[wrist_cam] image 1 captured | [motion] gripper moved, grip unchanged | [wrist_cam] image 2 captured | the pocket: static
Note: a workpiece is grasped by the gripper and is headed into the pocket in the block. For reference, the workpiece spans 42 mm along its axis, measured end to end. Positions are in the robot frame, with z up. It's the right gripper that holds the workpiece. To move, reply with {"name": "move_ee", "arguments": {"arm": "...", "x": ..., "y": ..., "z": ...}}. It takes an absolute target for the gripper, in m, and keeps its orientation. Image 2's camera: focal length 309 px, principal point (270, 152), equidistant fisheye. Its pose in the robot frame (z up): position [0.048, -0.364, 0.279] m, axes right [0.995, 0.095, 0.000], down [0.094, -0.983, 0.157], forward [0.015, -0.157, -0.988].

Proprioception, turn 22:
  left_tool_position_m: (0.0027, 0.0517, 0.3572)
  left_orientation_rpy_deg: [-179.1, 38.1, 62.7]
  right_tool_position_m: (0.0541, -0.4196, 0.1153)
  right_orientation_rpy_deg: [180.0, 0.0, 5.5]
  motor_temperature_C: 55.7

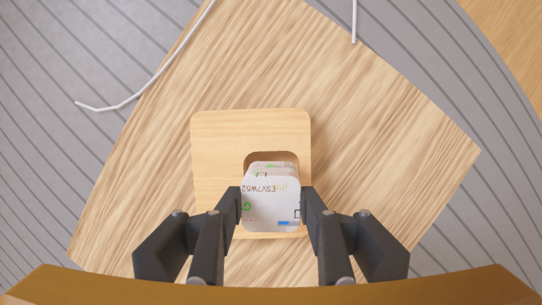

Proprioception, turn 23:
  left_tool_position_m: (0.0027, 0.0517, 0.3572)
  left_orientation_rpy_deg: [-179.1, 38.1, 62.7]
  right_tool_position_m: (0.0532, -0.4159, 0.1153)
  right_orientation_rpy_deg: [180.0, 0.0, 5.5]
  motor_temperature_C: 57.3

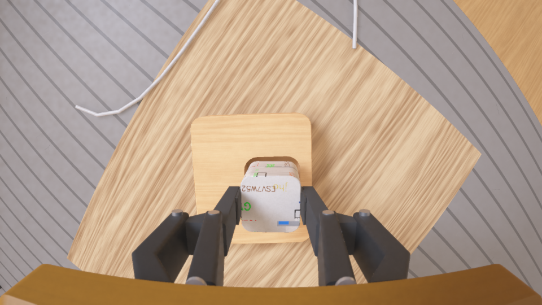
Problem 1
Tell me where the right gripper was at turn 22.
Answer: (0.0541, -0.4196, 0.1153)

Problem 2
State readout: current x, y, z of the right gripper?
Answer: (0.0532, -0.4159, 0.1153)

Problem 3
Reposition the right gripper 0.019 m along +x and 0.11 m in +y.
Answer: {"name": "move_ee", "arguments": {"arm": "right", "x": 0.0722, "y": -0.3059, "z": 0.1153}}
